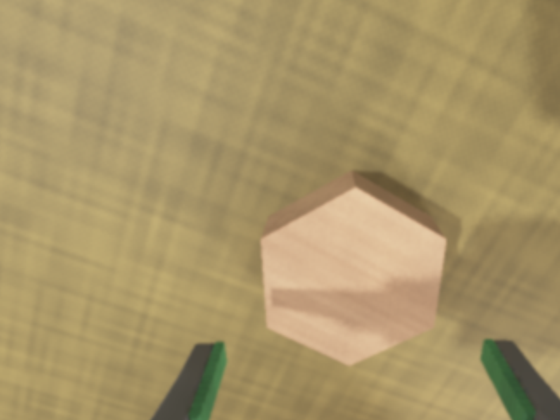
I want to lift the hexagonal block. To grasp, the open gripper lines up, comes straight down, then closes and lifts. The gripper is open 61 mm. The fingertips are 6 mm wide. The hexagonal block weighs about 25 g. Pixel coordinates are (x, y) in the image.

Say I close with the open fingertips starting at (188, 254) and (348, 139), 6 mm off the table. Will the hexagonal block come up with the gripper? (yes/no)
no
